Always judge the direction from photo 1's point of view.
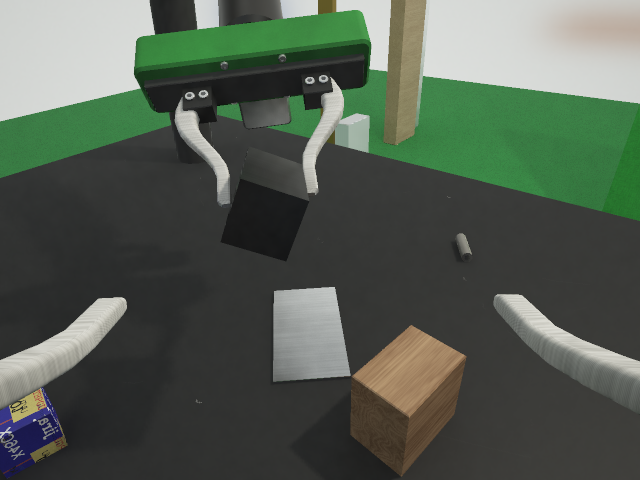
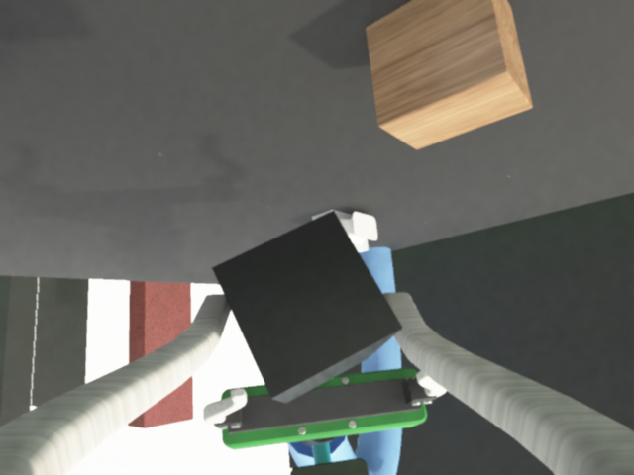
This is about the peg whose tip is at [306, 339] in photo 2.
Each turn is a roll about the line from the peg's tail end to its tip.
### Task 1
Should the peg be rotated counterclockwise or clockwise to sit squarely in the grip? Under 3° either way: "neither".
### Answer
counterclockwise
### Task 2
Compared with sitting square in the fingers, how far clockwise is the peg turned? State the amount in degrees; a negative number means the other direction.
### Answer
27
